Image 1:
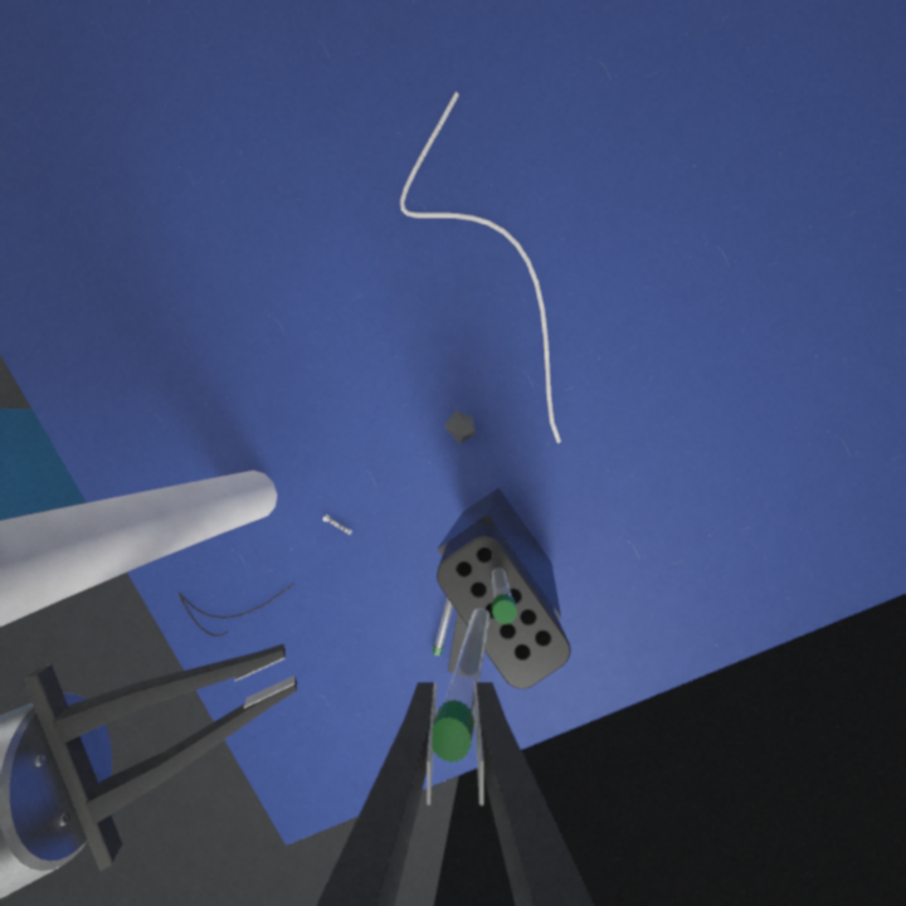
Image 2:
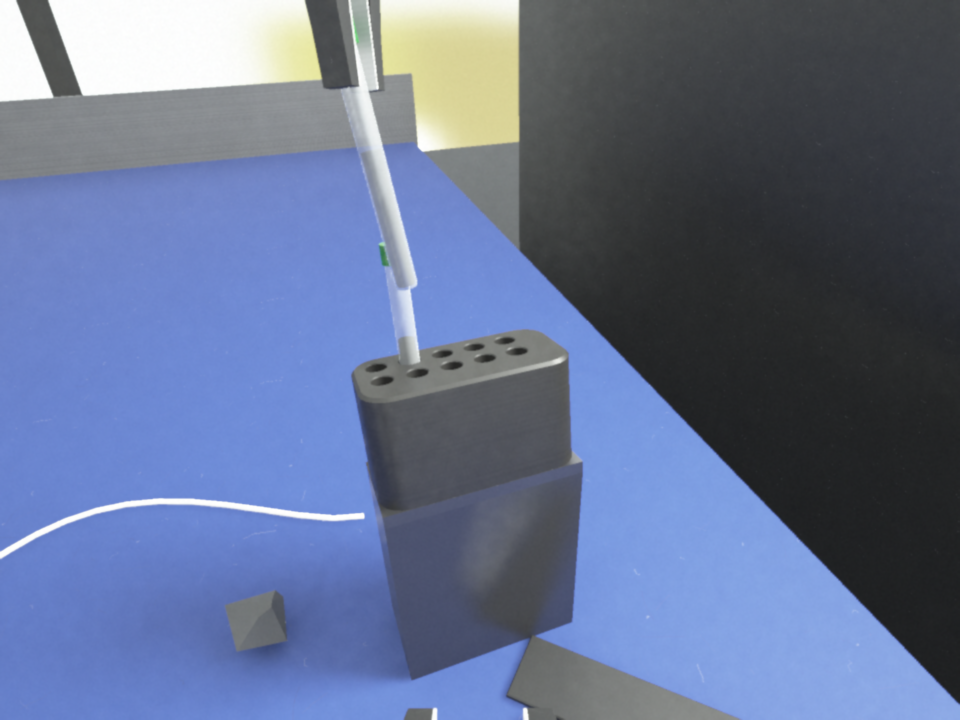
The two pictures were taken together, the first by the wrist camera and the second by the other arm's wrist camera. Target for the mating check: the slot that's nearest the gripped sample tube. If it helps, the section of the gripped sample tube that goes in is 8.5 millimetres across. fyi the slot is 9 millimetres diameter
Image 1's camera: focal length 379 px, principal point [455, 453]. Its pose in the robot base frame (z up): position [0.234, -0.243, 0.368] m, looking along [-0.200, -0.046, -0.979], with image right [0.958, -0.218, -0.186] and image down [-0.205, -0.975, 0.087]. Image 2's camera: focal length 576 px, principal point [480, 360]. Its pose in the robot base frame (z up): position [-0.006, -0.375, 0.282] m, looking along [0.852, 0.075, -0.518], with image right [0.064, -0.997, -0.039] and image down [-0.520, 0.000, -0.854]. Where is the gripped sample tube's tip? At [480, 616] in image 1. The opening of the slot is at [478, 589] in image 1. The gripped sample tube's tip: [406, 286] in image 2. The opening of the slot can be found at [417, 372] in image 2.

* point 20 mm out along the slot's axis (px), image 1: [478, 603]
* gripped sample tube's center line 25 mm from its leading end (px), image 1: [475, 637]
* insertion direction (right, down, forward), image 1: [0.06, 0.00, 1.00]
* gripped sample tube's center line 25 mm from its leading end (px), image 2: [389, 222]
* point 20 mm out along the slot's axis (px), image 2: [410, 325]
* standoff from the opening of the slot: 35.3 mm
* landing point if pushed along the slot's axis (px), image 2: [419, 371]
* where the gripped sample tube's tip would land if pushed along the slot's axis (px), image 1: [480, 590]
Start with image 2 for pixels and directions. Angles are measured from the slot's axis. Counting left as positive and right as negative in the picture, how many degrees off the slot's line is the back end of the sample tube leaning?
6.5°
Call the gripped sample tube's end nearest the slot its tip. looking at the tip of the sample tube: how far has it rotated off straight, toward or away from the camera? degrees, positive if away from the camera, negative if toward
+2.6°
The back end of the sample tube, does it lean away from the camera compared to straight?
No
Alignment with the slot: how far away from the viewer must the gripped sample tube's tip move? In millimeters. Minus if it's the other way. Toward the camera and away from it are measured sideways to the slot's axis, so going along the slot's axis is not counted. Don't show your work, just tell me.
-1.1
